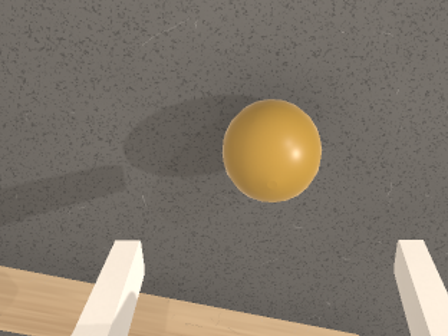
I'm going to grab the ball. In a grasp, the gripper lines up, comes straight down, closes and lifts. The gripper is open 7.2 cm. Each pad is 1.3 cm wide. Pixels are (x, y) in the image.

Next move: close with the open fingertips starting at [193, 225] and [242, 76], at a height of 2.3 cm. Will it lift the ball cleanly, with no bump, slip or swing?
No
